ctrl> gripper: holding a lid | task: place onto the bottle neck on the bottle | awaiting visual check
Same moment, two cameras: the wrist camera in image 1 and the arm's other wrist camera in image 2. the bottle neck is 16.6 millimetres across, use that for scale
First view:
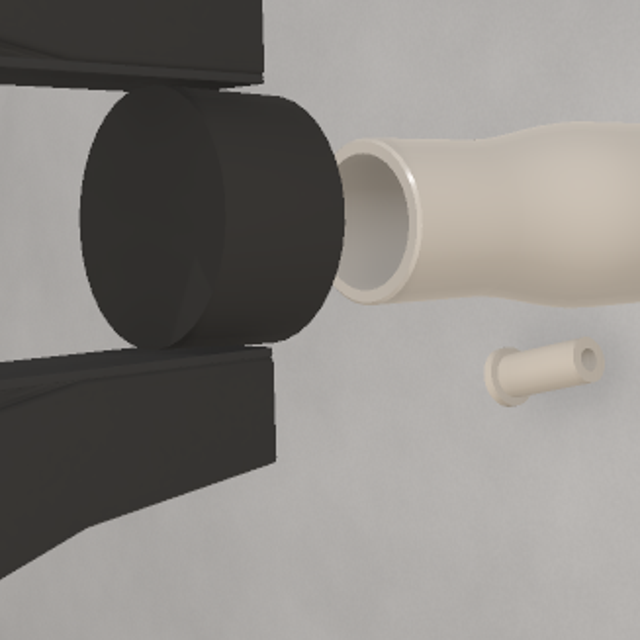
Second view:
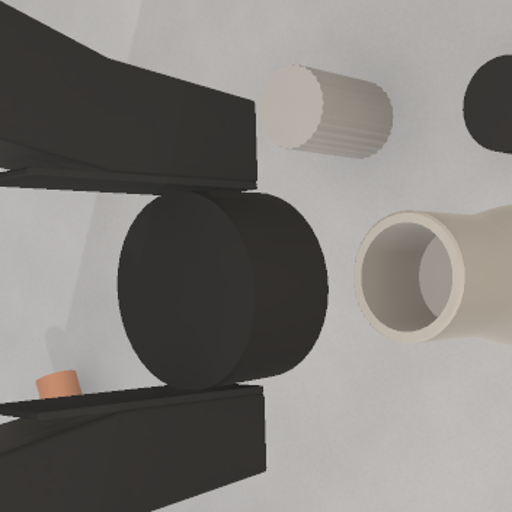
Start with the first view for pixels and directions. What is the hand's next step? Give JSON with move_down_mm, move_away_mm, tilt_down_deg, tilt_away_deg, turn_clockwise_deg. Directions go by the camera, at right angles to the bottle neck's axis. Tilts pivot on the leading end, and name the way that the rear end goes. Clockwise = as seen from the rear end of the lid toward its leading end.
{"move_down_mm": 0.5, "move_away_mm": 8.3, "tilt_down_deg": 2, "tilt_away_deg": 1, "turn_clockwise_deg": 0}
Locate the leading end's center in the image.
(266, 219)
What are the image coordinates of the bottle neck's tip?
(362, 222)
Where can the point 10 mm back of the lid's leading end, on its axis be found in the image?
(168, 217)
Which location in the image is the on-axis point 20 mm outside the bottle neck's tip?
(192, 227)
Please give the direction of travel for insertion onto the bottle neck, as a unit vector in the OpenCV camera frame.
[0.76, -0.06, 0.64]
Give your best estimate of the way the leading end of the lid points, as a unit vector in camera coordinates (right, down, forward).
[0.75, -0.02, 0.66]
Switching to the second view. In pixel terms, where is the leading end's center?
(258, 285)
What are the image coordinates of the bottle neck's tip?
(405, 277)
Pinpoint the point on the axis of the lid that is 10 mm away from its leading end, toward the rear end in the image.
(195, 290)
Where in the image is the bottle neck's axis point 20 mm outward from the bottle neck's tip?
(303, 279)
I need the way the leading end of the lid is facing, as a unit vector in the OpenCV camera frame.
[0.63, -0.10, 0.77]
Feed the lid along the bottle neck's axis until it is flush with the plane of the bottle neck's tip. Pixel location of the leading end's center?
(351, 283)
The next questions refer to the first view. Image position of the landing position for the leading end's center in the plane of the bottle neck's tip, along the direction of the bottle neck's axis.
(420, 215)
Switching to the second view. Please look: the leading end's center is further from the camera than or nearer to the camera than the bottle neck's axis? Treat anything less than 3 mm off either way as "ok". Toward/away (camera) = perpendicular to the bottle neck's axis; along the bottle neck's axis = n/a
further
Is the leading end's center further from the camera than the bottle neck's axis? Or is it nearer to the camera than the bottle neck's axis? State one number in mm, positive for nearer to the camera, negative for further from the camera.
-8.3
